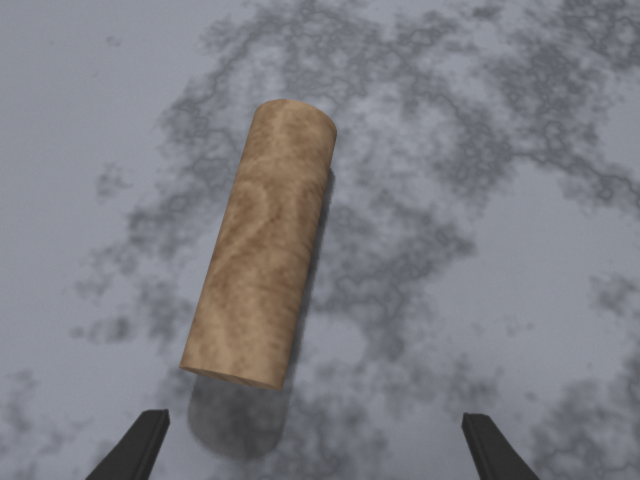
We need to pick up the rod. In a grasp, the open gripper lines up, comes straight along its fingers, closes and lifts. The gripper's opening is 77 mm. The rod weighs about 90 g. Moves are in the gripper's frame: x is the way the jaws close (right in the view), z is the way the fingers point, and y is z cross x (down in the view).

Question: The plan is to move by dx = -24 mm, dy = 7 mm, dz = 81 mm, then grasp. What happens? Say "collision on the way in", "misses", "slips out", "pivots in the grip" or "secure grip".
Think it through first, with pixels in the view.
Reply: Open fingertips: (169, 288) and (350, 291)
Their height above the table: 14 mm
Way in: clear.
The fingers overlap it by 39 mm from their tips.
Width at the pads: 41 mm
Once gripped, the pads press on it about 10° from head-on.
Weight: about 90 g
Center of mass: (266, 239)
The pads can hold that.
Answer: secure grip

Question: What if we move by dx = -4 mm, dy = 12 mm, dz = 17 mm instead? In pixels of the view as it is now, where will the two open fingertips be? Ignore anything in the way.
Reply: (177, 406) and (429, 409)

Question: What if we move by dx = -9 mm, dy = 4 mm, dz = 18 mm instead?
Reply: (157, 383) and (412, 386)

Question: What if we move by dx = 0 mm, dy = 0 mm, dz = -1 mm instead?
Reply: (169, 417) and (462, 420)
